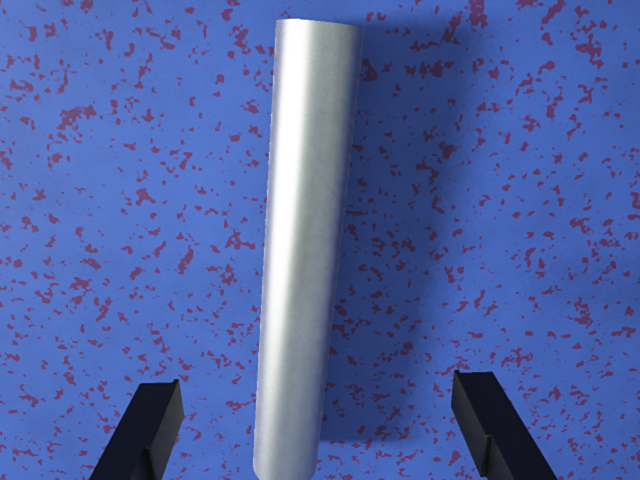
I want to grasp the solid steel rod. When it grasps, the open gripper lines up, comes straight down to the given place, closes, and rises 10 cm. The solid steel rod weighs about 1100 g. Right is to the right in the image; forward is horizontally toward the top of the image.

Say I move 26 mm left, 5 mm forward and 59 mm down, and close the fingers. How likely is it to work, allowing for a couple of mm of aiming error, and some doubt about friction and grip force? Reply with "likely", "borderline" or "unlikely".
borderline
